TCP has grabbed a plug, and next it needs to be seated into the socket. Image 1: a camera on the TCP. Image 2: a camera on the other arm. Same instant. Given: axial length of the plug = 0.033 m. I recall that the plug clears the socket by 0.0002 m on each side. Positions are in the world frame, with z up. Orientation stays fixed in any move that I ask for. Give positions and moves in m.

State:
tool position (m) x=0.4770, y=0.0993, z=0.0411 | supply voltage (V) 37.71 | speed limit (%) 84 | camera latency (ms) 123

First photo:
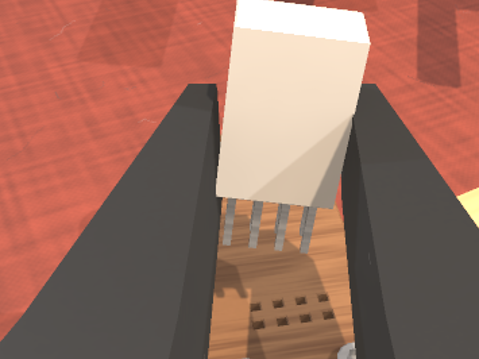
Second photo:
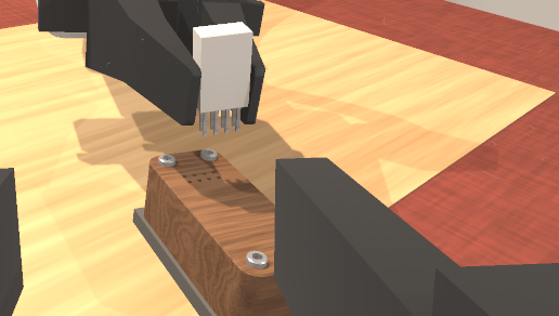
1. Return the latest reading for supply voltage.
37.71 V
